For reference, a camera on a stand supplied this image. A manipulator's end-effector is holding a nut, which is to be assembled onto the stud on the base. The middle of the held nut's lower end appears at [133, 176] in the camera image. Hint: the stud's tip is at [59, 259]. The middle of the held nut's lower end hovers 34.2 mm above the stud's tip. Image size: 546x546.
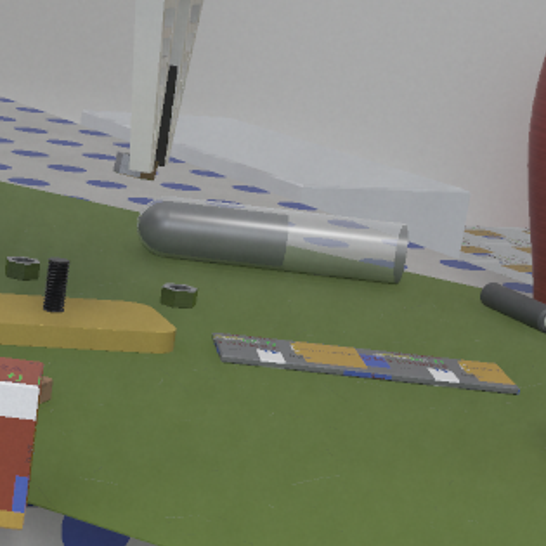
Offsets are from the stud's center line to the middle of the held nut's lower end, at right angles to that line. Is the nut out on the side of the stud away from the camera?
No

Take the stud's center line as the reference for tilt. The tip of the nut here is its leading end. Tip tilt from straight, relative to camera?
5° toward the camera.

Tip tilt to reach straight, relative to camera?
5° away from the camera.
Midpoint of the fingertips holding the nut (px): [148, 167]
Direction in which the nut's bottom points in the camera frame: [-0.22, 0.95, 0.22]
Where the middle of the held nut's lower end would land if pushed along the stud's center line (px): [120, 274]
